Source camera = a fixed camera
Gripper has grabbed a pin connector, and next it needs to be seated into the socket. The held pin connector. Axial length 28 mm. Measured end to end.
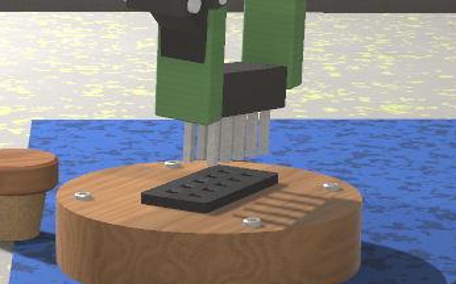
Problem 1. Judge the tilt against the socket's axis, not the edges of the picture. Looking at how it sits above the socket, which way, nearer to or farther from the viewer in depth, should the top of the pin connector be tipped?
Toward the viewer
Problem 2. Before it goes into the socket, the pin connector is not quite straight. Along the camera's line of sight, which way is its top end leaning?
Away from the camera
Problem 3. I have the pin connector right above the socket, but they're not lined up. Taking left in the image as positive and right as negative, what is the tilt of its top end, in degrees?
-2°
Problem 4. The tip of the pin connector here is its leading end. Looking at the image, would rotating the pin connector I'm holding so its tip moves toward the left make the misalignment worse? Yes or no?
Yes
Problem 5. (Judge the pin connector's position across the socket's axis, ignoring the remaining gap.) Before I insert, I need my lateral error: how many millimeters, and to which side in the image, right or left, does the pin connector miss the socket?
4.4 mm, right
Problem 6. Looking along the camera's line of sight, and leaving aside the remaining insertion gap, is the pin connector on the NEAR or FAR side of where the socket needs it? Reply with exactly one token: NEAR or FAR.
NEAR
